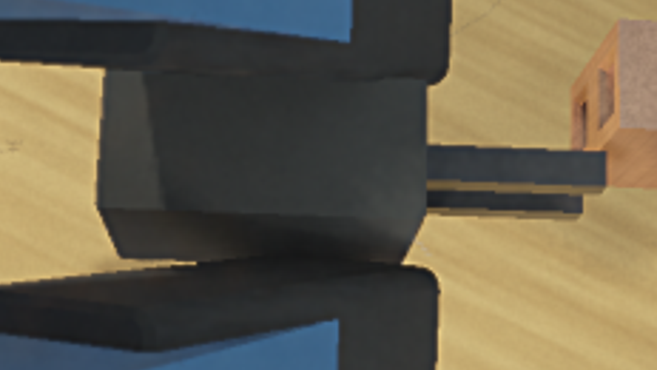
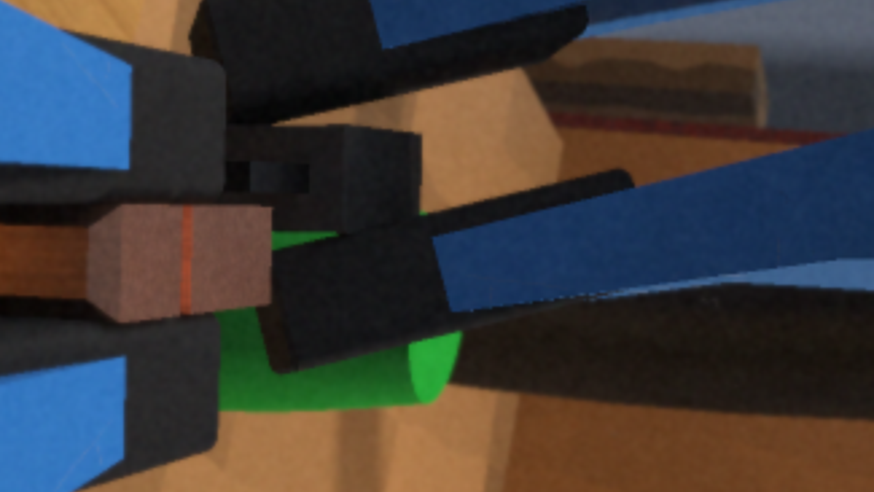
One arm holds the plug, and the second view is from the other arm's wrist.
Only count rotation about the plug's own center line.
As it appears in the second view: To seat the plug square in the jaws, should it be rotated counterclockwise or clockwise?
counterclockwise
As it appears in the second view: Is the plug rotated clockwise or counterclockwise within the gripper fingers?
clockwise
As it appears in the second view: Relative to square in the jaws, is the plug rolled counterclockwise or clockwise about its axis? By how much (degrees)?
16° clockwise
